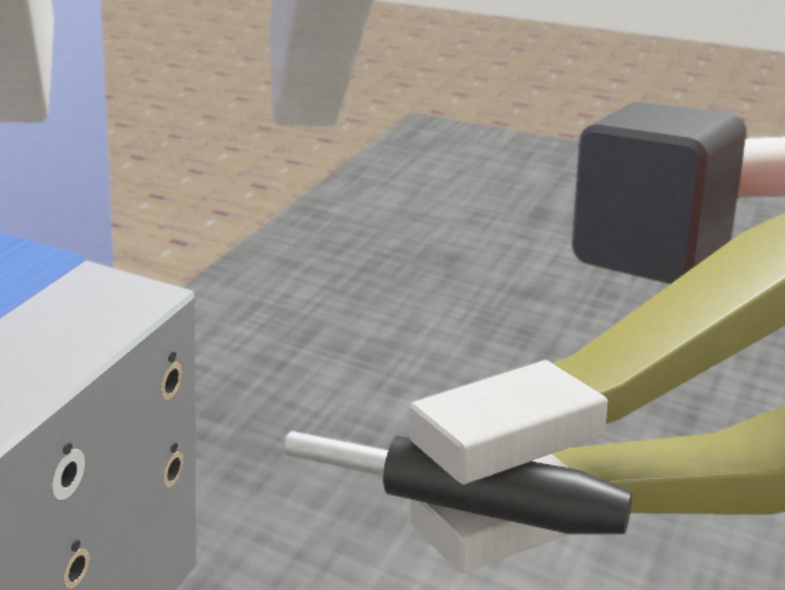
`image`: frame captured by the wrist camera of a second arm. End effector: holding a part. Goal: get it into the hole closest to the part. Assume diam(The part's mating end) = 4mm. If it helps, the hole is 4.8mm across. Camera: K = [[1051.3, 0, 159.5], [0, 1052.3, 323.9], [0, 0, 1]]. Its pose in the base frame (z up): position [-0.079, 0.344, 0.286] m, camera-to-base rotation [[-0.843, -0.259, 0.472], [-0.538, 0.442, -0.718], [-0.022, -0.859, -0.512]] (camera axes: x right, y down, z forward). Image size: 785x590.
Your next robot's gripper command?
Swing the part's back end 7° toward the bottom of the picture and 2° away from the viewer, pivoting on its tip. Shift the part 3.7 mm toward the top of the picture and 4.7 mm away from the viewer. Then push it straight in.

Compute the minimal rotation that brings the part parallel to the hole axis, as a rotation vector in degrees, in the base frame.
[0, -7, -3]

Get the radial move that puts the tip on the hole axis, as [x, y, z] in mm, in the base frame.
[0.0, -6.0, -0.1]

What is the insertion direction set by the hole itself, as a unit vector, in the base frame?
[1.00, 0.00, 0.00]

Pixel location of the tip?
[286, 443]

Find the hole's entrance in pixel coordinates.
[171, 381]

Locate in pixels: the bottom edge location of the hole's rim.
[167, 393]

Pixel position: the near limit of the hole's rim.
[166, 378]

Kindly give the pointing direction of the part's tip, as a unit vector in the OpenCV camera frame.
[-0.86, -0.13, 0.50]

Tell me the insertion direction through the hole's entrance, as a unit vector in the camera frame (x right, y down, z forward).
[-0.84, -0.26, 0.47]

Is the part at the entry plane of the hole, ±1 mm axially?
no

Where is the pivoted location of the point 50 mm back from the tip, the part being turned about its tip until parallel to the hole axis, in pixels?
[604, 553]

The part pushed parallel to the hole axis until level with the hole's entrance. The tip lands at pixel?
[153, 396]
